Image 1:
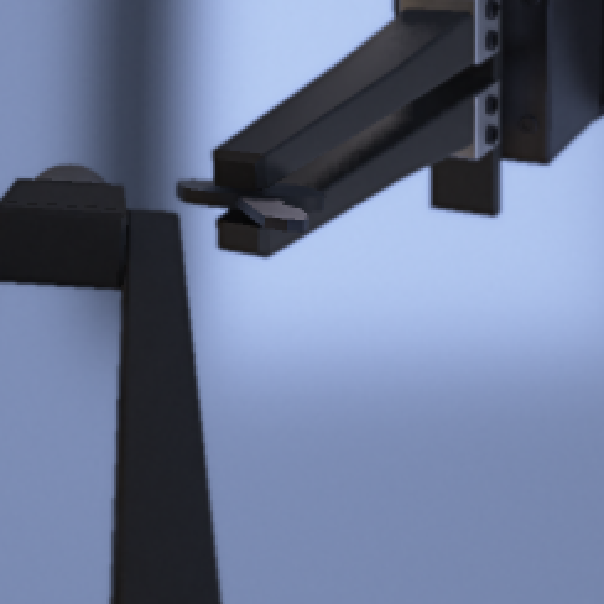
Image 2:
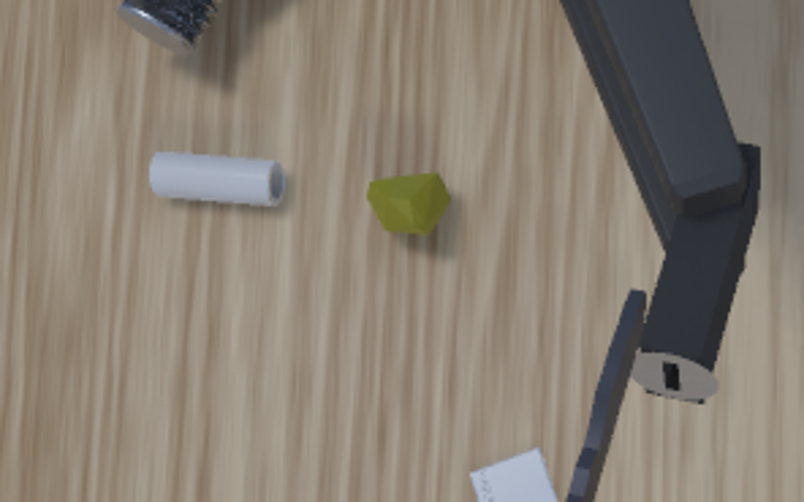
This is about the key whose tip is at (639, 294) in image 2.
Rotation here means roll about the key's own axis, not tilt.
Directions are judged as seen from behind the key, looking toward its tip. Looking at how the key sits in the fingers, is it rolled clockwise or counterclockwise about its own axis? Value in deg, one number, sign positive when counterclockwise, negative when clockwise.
8
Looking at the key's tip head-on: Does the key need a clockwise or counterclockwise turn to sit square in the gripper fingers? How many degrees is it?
Counterclockwise, 8°
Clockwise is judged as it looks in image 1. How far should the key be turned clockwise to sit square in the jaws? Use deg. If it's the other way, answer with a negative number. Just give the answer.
-8
